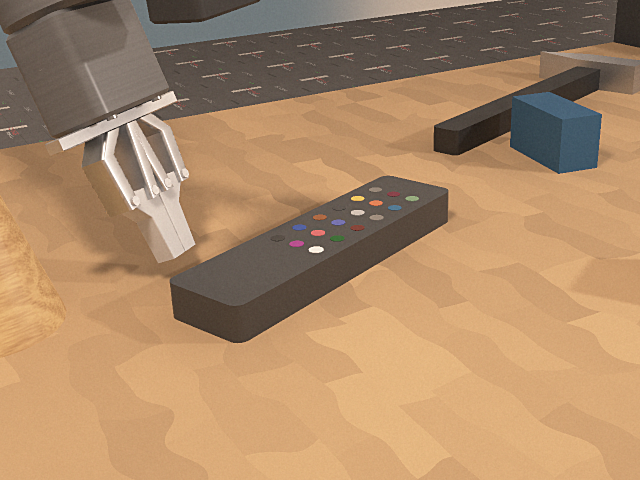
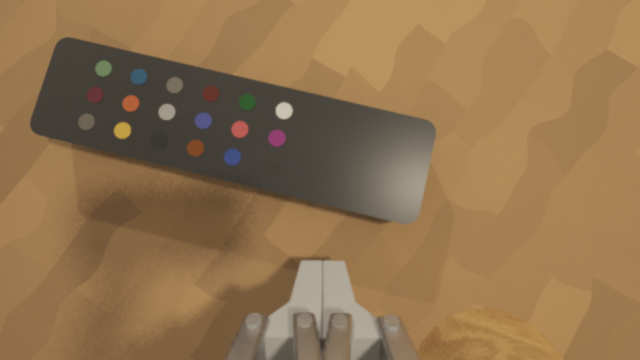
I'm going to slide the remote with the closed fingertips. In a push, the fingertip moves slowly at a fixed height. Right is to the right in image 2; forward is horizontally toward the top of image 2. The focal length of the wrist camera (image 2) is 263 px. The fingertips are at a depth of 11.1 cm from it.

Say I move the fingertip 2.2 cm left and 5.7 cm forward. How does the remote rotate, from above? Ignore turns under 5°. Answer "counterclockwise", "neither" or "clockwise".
counterclockwise
